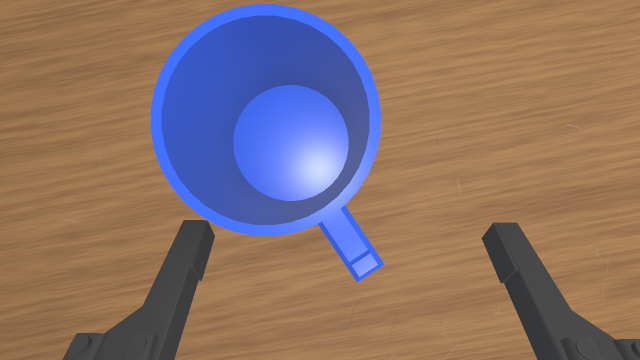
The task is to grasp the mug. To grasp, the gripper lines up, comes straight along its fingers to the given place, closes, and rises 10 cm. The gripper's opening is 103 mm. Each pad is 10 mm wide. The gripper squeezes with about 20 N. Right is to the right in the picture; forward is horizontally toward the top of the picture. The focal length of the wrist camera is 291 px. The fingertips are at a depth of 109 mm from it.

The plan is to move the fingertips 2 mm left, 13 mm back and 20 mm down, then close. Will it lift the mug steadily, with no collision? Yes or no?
Yes

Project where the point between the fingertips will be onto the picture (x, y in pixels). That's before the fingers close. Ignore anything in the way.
(340, 248)

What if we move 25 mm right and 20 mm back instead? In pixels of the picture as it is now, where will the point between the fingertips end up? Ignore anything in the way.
(414, 282)

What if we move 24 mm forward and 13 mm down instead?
(346, 165)

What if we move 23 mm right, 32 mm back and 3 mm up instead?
(410, 317)
